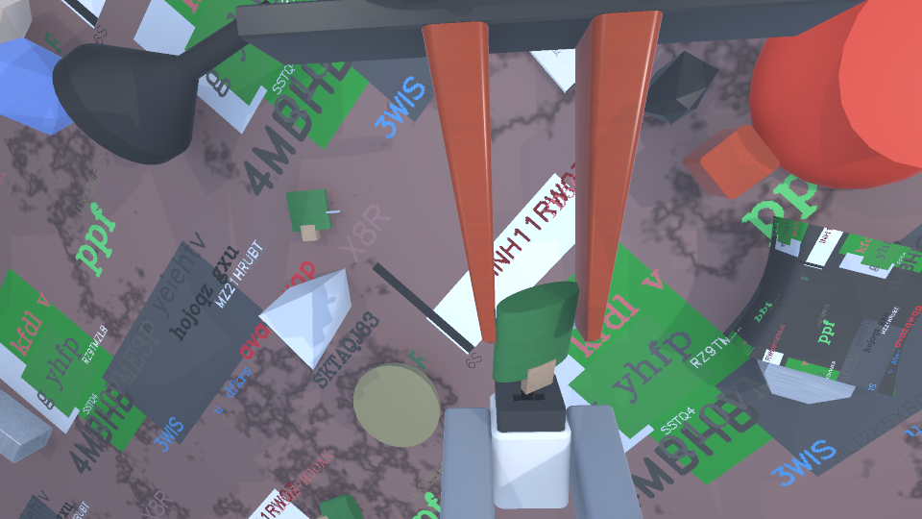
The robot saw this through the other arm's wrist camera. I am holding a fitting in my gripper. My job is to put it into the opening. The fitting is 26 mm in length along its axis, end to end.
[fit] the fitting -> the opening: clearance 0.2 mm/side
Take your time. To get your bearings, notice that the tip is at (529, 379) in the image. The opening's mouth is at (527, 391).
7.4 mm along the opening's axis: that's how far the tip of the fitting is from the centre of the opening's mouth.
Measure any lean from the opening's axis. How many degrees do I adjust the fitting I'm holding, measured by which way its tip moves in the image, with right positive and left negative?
5°
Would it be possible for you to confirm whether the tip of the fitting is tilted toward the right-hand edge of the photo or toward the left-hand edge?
It is tilted toward the left-hand edge.
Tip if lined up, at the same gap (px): (527, 367)
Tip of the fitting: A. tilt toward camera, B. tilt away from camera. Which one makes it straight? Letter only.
A
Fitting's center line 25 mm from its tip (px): (539, 298)
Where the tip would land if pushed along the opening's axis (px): (529, 404)
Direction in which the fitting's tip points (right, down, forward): [-0.01, 0.86, 0.51]
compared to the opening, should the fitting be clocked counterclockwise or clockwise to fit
clockwise
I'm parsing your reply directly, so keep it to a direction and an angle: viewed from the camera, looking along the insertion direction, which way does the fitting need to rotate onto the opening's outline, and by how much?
clockwise 30°
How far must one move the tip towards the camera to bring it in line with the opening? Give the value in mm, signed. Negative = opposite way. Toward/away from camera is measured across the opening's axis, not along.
-5.8
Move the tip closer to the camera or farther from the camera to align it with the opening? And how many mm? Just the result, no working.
Farther, 5.8 mm
